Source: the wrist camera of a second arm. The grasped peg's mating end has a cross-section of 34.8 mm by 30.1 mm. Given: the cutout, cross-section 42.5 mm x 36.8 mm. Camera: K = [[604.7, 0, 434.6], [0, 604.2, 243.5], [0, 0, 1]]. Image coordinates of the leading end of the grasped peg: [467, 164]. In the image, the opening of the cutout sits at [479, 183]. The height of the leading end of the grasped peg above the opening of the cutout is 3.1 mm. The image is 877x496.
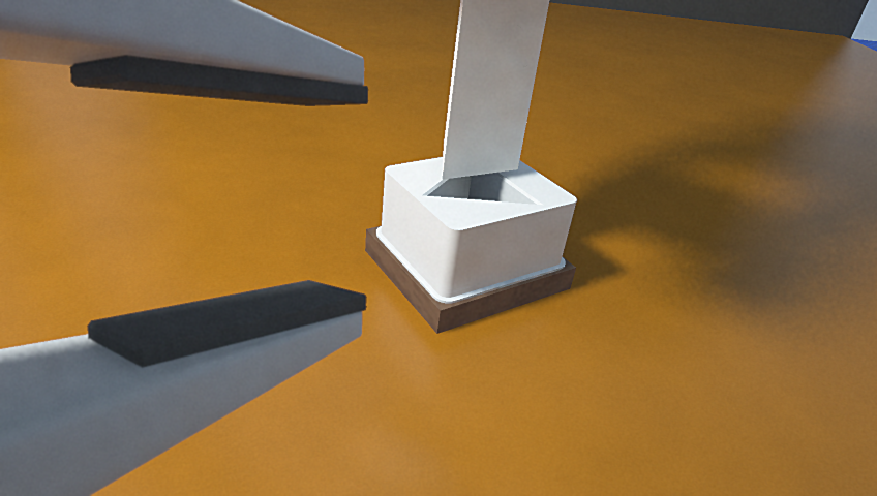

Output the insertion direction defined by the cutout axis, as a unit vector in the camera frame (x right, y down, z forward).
[-0.10, 0.84, 0.54]
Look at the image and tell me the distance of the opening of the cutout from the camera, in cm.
23.6 cm
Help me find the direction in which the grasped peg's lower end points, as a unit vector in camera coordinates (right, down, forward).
[-0.10, 0.86, 0.51]
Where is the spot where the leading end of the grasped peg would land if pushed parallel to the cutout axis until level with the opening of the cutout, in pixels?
[466, 171]
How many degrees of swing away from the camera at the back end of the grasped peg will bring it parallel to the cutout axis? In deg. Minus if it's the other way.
-2
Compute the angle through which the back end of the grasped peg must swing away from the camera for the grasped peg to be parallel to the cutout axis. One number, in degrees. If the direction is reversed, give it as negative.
-2
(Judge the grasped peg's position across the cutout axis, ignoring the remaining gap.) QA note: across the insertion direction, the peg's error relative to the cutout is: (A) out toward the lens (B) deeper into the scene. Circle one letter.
B
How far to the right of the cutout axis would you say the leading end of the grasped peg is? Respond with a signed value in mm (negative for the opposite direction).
-6
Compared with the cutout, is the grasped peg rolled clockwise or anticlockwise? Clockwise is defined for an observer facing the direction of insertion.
anticlockwise
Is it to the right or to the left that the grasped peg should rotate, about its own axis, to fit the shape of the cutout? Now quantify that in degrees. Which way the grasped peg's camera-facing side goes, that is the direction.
26° left
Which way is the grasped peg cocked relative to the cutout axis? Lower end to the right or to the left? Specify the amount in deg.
0°
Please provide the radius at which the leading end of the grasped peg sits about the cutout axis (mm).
11
